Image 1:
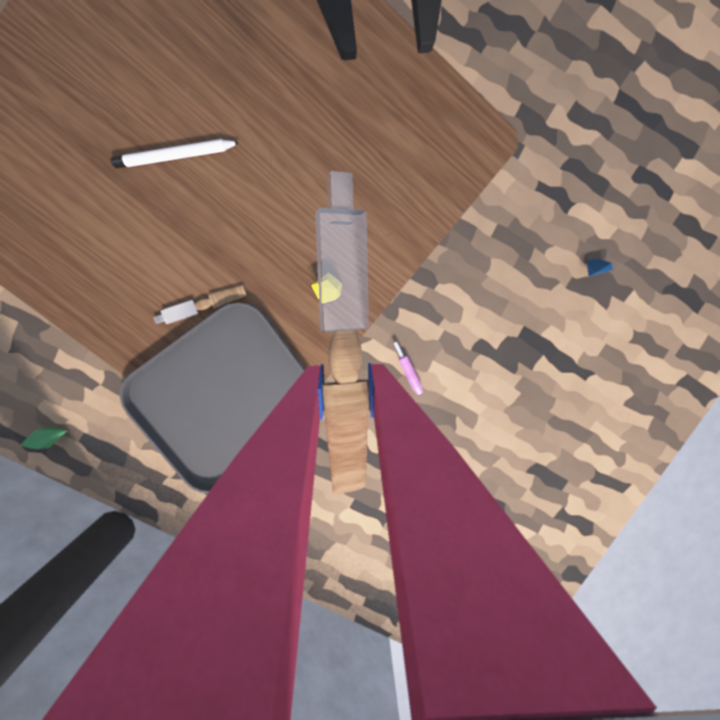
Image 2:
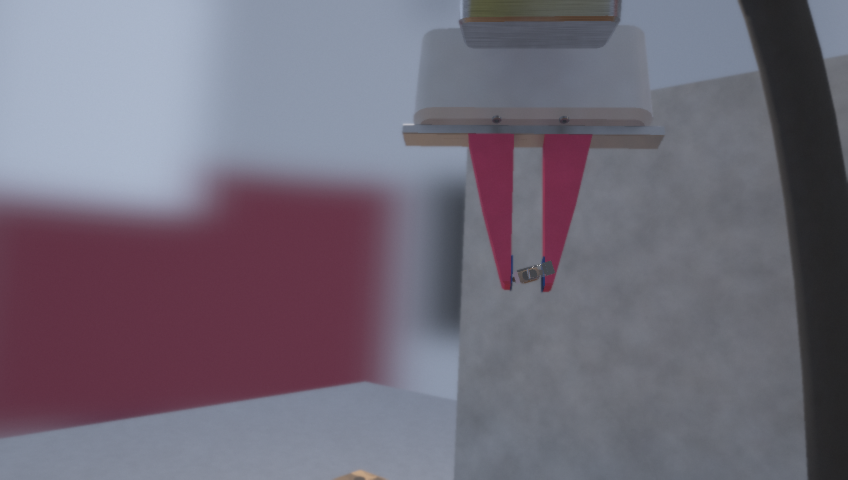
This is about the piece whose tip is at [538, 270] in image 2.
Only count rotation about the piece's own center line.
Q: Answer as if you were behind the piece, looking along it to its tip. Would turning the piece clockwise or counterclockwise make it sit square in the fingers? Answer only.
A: counterclockwise

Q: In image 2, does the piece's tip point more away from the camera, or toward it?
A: toward

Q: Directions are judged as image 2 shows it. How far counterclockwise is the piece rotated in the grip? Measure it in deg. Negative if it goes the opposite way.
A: 19

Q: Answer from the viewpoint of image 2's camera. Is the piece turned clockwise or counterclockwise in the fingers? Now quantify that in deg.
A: counterclockwise, 19°
